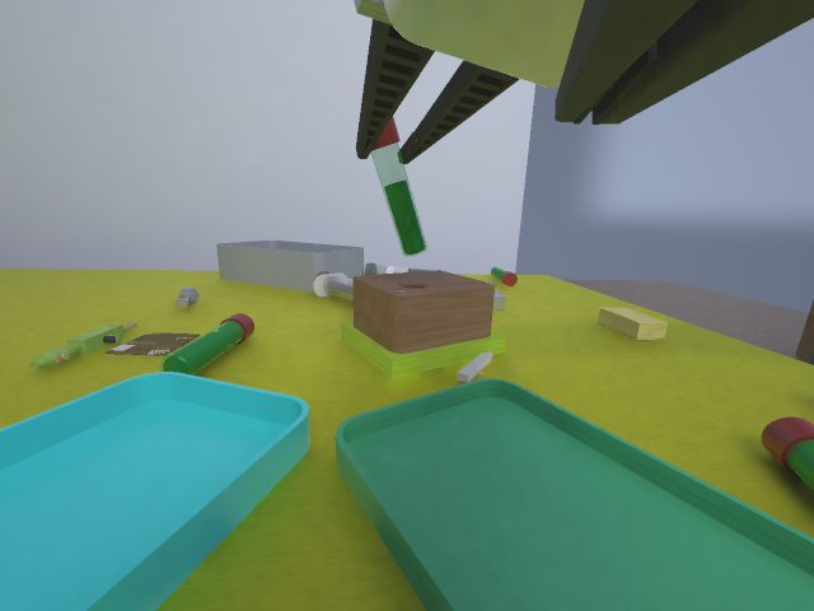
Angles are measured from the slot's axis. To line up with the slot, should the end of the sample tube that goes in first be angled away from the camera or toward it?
toward

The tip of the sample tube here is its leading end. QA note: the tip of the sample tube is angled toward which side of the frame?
Right

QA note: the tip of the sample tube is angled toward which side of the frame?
Right

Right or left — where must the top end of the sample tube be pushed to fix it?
It must be pushed to the right.
